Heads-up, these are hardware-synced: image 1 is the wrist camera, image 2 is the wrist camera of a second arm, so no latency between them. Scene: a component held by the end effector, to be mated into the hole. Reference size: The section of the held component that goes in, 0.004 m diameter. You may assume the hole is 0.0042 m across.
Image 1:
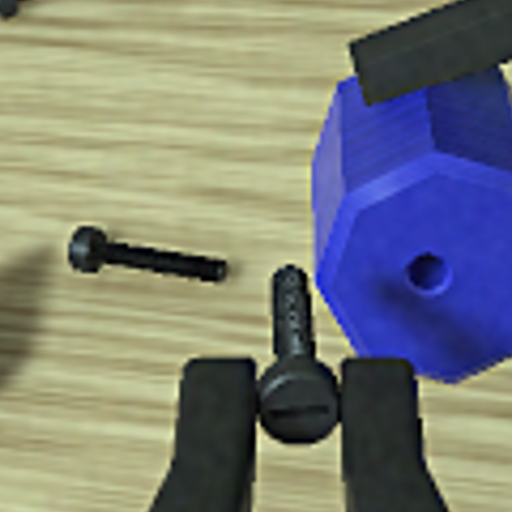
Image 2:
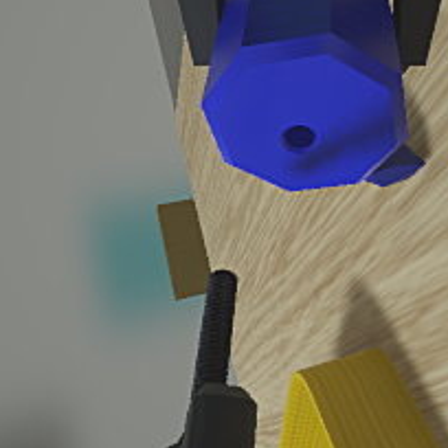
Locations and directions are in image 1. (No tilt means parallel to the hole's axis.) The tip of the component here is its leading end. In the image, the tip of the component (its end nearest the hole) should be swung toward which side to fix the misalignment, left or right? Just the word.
right

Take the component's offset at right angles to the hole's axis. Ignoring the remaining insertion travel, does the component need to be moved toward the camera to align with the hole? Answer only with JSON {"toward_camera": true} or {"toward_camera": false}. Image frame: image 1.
{"toward_camera": false}

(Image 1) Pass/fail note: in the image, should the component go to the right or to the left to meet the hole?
To the right

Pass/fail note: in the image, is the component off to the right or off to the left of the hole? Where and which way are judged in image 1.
Off to the left

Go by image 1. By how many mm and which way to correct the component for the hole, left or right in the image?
14.4 mm right
